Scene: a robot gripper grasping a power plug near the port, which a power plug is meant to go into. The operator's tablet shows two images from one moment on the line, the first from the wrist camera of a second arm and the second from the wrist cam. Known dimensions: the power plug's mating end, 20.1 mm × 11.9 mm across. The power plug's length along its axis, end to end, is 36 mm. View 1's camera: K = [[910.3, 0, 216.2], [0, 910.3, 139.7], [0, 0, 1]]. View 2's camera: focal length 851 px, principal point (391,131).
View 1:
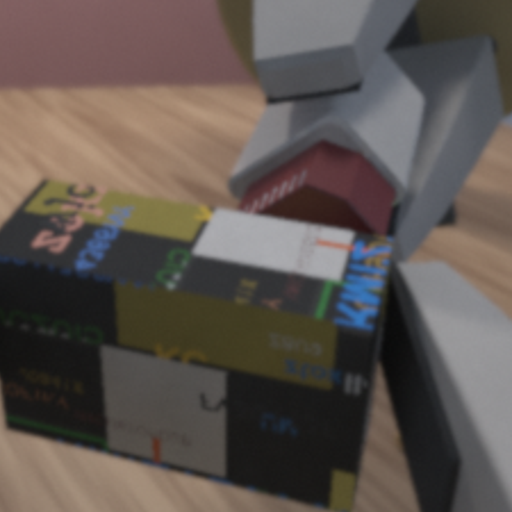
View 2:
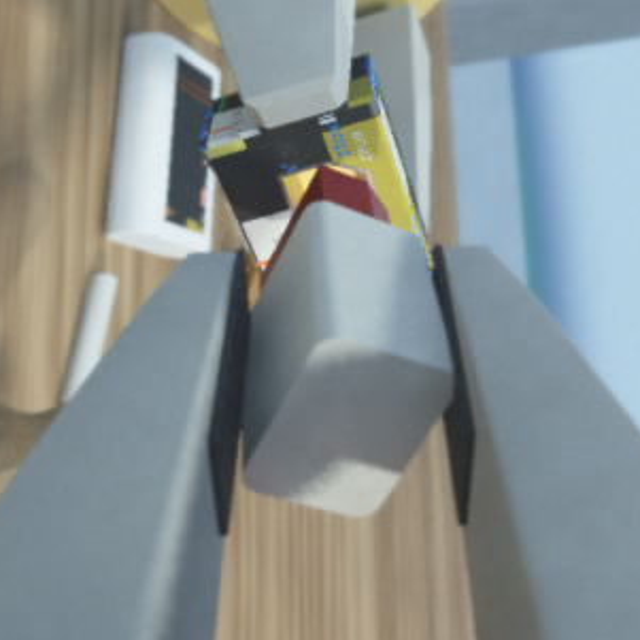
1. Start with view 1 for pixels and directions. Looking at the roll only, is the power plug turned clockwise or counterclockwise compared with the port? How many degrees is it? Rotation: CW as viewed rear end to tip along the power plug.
clockwise, 44 degrees
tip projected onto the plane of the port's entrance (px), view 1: (273,293)
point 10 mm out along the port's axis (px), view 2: (342,259)
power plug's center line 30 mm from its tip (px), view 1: (337,122)
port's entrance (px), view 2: (341,220)
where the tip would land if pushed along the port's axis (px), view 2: (327,192)
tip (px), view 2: (327,235)
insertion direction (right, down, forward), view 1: [-0.29, 0.47, -0.83]
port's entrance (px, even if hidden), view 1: (228,282)
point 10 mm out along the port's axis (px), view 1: (249,236)
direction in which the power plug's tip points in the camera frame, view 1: [-0.29, 0.52, -0.80]
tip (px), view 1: (294,240)
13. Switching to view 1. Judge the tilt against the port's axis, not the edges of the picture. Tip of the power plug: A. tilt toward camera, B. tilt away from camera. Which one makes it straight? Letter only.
A
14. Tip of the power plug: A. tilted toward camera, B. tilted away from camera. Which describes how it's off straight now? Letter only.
B
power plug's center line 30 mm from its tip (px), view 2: (343,388)
